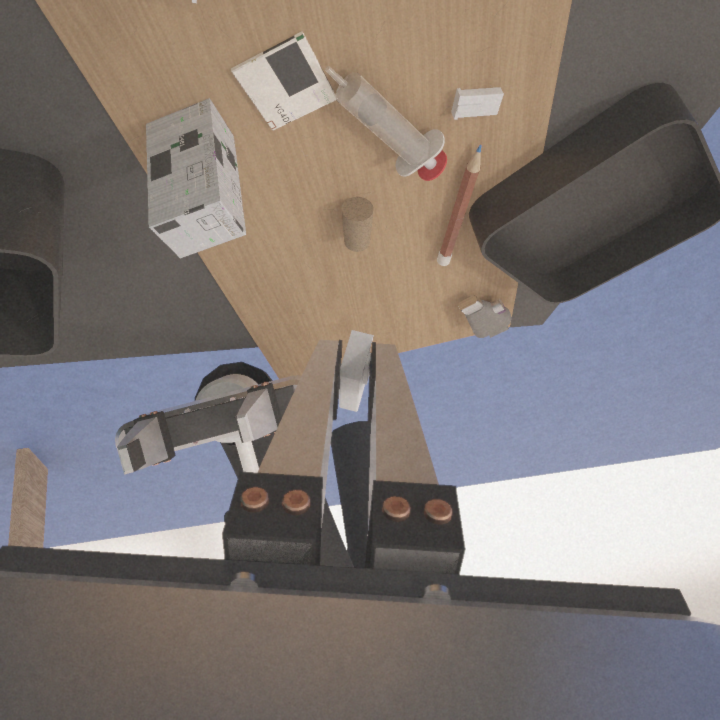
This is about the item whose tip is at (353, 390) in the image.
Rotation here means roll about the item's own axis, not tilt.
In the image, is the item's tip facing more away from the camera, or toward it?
away
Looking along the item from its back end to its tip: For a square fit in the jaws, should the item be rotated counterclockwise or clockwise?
counterclockwise
